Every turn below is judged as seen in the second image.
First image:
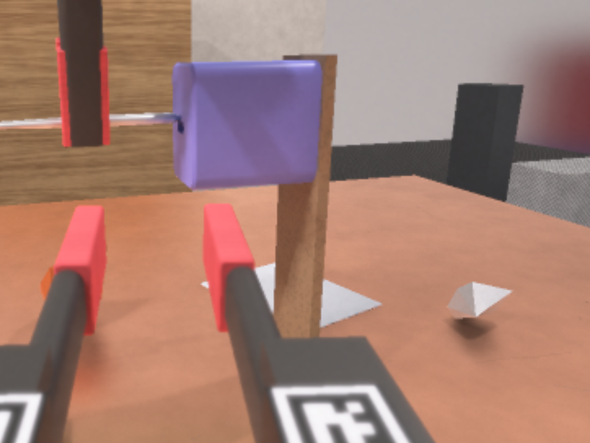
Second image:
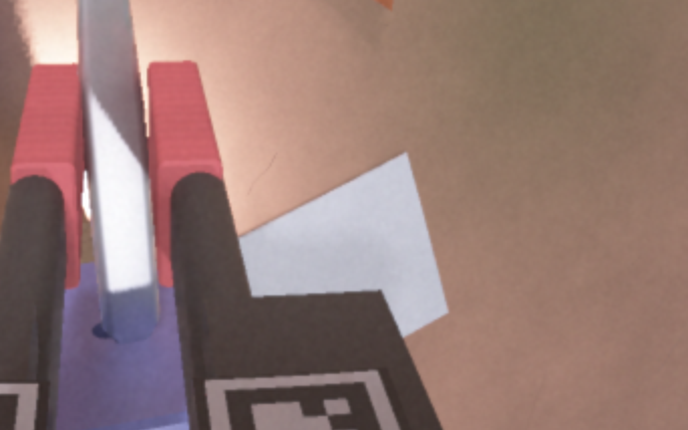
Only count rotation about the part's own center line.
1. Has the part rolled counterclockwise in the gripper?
yes

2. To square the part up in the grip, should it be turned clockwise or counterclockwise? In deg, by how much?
clockwise, 13 degrees
